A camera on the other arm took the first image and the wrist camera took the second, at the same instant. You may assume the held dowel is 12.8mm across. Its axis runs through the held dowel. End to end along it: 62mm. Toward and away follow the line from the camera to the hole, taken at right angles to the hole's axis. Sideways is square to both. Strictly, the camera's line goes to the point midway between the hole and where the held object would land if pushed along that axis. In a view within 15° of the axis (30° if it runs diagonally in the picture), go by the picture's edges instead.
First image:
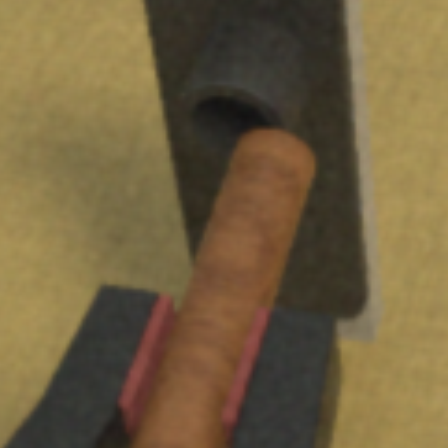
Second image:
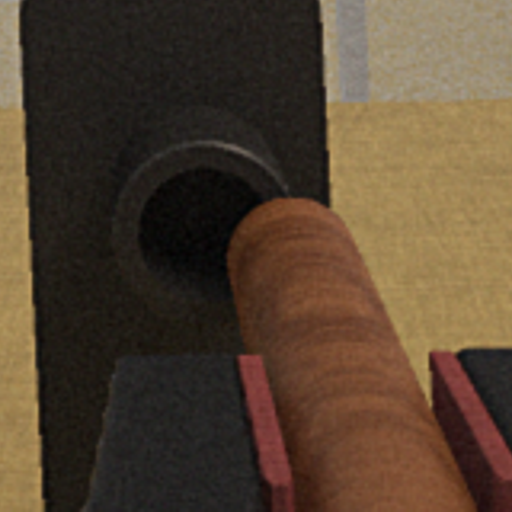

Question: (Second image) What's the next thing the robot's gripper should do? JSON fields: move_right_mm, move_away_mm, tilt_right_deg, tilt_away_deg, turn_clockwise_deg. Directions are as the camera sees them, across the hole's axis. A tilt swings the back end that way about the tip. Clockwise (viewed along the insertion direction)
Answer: {"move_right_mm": -7.6, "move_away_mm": -3.4, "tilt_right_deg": 1, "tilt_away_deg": -3, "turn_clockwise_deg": 0}
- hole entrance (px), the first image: (231, 128)
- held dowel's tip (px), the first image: (278, 149)
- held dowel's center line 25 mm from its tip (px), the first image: (237, 270)
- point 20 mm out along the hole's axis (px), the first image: (196, 217)
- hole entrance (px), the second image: (205, 235)
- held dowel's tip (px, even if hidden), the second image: (290, 254)
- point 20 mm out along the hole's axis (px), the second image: (220, 306)
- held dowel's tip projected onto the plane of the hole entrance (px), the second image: (288, 248)
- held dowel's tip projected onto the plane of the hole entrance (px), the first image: (281, 140)
